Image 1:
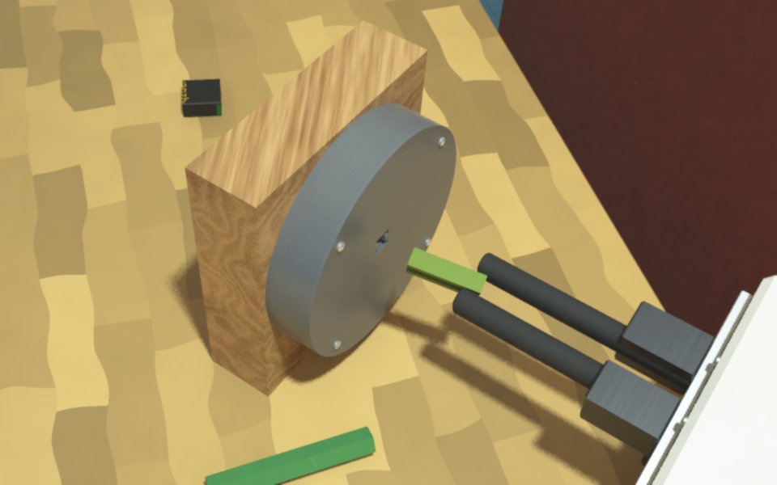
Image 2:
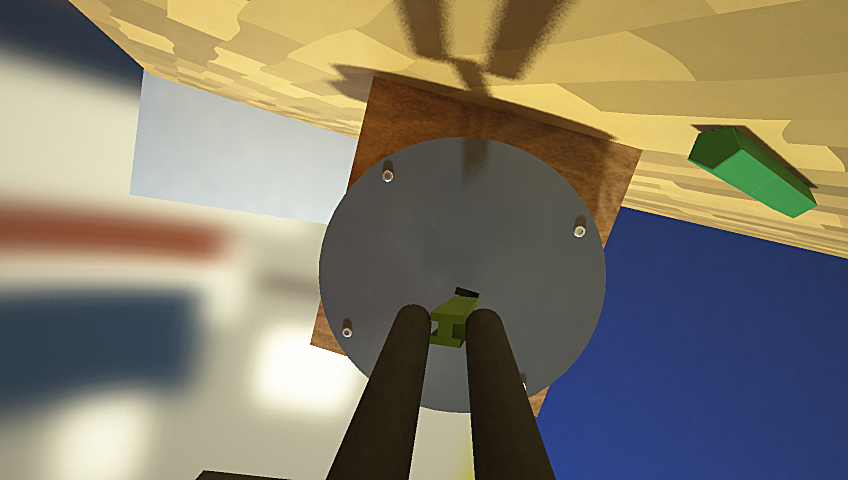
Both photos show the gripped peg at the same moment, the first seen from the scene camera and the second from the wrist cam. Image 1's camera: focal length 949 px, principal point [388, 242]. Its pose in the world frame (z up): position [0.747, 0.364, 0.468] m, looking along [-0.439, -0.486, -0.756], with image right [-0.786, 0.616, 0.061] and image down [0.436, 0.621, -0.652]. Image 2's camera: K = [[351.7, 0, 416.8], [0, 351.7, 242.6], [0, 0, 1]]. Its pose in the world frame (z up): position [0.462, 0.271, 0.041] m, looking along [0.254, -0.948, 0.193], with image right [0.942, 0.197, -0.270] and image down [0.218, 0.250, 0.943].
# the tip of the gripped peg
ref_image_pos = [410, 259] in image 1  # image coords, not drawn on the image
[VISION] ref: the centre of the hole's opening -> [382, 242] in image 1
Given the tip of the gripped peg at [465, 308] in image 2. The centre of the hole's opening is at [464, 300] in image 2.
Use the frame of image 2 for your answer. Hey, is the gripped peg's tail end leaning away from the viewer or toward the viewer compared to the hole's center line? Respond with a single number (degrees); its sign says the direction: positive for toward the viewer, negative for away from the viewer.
11
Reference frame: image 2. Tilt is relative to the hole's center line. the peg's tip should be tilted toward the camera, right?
yes
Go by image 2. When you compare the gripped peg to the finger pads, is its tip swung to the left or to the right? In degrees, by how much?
12° right
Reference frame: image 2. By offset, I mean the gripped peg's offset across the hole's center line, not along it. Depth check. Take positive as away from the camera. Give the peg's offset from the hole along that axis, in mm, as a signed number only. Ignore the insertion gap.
-2
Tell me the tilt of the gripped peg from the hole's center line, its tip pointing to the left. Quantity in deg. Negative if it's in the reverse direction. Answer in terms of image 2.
-11
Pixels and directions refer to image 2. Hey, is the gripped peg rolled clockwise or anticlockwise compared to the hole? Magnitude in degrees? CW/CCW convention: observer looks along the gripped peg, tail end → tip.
14° anticlockwise
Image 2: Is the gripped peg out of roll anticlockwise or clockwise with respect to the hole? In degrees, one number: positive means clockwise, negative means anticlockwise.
-14
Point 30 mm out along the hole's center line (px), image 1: [430, 269]
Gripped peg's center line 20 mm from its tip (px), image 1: [446, 273]
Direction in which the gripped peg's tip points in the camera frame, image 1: [-0.93, -0.36, 0.10]
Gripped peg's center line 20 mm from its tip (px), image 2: [457, 317]
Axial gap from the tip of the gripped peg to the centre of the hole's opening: 17 mm
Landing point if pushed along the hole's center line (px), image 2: [464, 296]
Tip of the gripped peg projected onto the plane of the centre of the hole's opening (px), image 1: [382, 244]
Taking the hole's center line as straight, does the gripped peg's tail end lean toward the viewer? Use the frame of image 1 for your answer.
No
